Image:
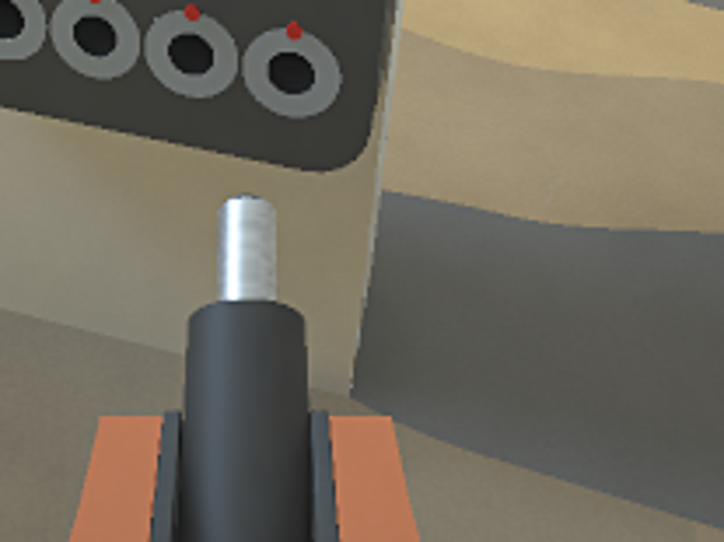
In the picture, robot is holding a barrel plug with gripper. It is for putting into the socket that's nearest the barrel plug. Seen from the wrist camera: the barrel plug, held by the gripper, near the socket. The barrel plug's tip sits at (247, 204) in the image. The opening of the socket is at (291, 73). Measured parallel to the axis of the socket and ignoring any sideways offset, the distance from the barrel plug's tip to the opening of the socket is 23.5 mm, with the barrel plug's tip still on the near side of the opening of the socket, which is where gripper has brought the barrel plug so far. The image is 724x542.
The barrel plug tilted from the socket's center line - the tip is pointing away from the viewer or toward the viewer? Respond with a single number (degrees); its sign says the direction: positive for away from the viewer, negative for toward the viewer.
-20

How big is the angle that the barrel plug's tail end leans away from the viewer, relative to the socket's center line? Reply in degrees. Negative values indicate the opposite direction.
20
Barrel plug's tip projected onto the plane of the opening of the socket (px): (295, 73)
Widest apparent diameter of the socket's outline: 50 px
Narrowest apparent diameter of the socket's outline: 42 px
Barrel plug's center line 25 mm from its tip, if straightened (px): (164, 431)
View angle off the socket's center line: 34°

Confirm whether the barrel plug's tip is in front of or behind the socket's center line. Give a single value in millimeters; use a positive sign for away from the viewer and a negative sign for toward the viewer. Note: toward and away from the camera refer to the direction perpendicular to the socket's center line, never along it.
-0.3
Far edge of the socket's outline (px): (283, 92)

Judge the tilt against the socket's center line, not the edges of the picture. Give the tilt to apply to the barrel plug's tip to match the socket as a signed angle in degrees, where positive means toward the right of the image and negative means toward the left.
+19°

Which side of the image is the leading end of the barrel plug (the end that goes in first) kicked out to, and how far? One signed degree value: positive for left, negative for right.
19°
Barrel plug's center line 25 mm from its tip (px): (245, 514)
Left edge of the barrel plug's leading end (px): (227, 202)
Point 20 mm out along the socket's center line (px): (250, 181)
